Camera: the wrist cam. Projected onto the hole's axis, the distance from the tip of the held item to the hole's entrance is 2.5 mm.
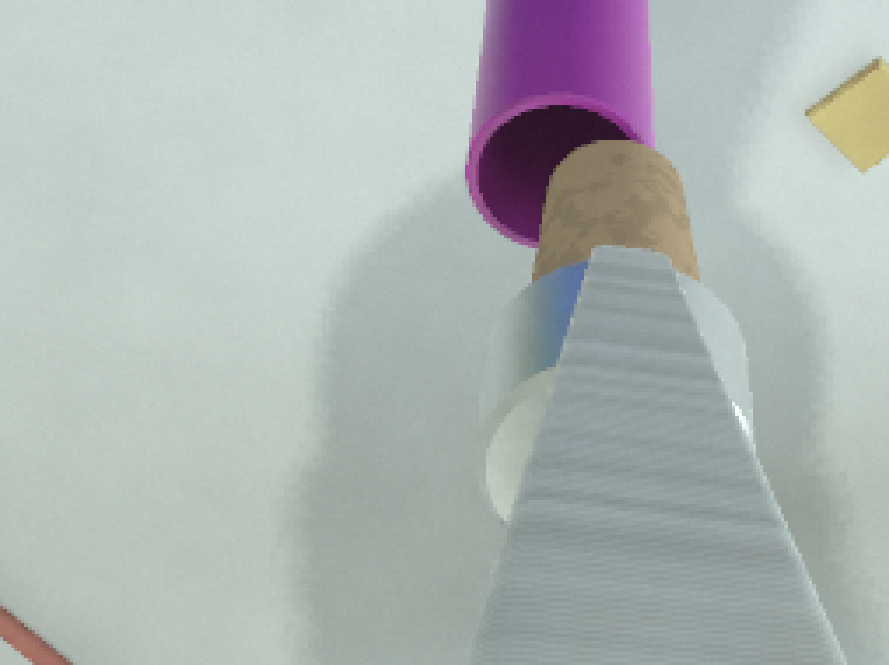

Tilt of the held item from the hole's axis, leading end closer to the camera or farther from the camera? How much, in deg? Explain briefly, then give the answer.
Leading end at [615, 197]
10 mm back along its center line: [615, 248]
If it were straight, that would be at [615, 248]
The difference has a component of 0.0 px closer to the camera
At about 7.59 px/mm, that's 0.0 / 7.59 = 0.0 mm
Its tail end leans asin(0.0 / 10) = 0° that way
Answer: 0 degrees
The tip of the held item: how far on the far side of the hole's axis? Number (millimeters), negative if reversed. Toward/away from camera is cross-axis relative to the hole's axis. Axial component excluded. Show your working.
Leading end at [615, 197], hole at [560, 176]
Gap along the axis ≈ 2.5 mm
Pushed straight in, it lands at [615, 185]
Its miss has a component of 7.7 px farther from the camera
Scale that way ≈ 7.38 px/mm
Offset = 7.7 / 7.38 = 1.0 mm
Answer: +1.0
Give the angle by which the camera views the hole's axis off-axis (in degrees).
33 degrees
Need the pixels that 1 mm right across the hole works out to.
8.8
